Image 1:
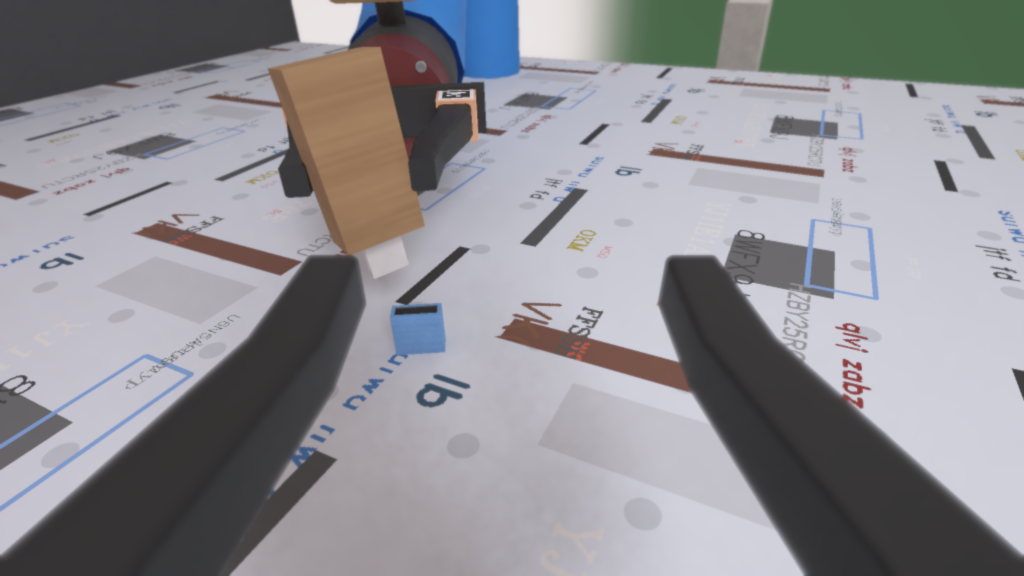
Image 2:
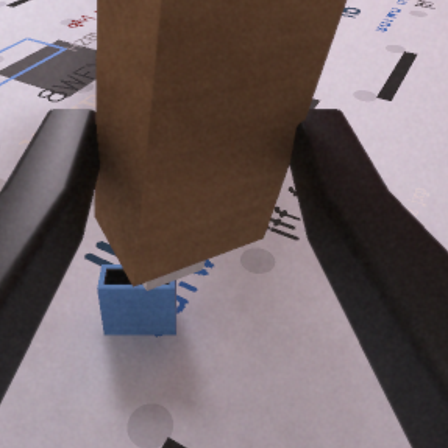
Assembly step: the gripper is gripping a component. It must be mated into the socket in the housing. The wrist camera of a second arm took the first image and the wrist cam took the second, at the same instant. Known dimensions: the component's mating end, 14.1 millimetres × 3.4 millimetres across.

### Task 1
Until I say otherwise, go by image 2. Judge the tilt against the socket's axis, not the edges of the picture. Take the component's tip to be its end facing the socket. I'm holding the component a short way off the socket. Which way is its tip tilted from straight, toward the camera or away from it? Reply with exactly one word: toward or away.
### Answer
away

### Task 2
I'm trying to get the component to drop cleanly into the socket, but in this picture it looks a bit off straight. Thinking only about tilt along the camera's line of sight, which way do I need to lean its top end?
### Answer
Away from the camera

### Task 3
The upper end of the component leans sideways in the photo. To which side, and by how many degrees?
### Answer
Right, 7°

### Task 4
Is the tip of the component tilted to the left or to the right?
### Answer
The tip is tilted to the left.

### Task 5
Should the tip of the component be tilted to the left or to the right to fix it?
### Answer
The tip should be tilted to the right.

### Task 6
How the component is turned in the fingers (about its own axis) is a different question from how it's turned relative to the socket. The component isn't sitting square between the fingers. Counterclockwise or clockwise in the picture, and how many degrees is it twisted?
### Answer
Counterclockwise, 30°

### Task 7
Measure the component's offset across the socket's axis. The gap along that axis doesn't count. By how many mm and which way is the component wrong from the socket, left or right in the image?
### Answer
8 mm right

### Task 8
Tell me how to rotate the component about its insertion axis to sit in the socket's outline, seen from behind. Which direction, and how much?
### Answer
Clockwise, 30 degrees

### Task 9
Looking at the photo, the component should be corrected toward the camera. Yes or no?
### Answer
No

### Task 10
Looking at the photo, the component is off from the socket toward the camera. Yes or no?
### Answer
Yes

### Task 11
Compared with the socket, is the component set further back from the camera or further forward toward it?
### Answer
Further forward
